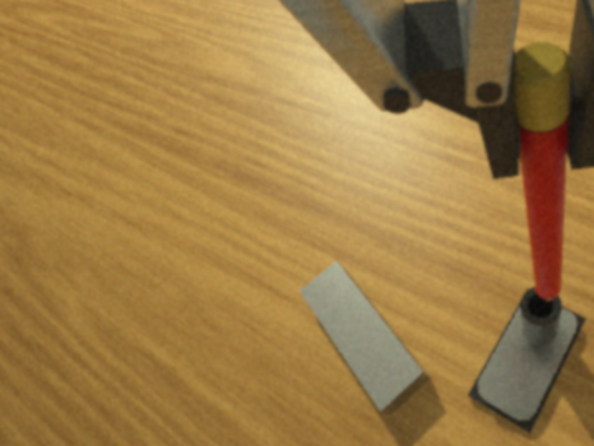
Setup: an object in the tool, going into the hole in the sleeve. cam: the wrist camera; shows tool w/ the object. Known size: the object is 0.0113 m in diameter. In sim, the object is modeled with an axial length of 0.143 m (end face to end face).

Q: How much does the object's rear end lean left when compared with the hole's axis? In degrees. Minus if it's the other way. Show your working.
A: Leading end at [548, 300]
50 mm back along its center line: [547, 258]
If it were straight, that would be at [552, 258]
The difference has a component of 5.8 px left
At about 2.73 px/mm, that's 5.8 / 2.73 = 2.1 mm
Its rear end leans asin(2.1 / 50) = 2° that way, so its leading end points right
Answer: 2

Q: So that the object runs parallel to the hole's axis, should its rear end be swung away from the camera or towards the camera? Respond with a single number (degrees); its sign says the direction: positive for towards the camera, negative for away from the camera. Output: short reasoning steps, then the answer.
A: Leading end at [548, 300]
50 mm back along its center line: [547, 258]
If it were straight, that would be at [552, 258]
The difference has a component of 0.9 px towards the camera
At about 2.5 px/mm, that's 0.9 / 2.5 = 0.4 mm
Its rear end leans asin(0.4 / 50) = 0° that way
Answer: 0

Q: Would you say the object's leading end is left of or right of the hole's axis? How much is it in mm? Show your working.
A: Leading end at [548, 300], hole at [541, 305]
Gap along the axis ≈ 5.3 mm
Pushed straight in, it lands at [548, 303]
Its miss has a component of 7.2 px right
Scale that way ≈ 2.1 px/mm
Offset = 7.2 / 2.1 = 3.4 mm
Answer: 3.4 mm right

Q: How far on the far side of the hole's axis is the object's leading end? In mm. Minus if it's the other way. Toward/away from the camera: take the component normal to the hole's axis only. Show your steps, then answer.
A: Leading end at [548, 300], hole at [541, 305]
Gap along the axis ≈ 5.3 mm
Pushed straight in, it lands at [548, 303]
Its miss has a component of 2.2 px away from the camera
Scale that way ≈ 2.02 px/mm
Offset = 2.2 / 2.02 = 1.1 mm
Answer: 1.1
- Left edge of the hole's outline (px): [528, 304]
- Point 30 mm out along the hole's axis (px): [542, 283]
